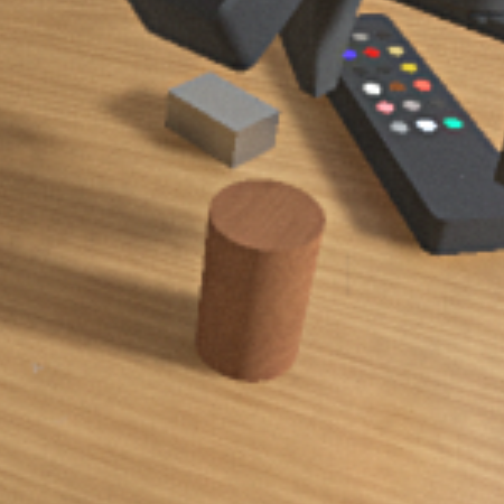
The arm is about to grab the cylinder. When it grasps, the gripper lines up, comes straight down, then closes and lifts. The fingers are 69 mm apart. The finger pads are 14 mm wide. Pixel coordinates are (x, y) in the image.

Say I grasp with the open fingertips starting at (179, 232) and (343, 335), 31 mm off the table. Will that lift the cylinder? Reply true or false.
true
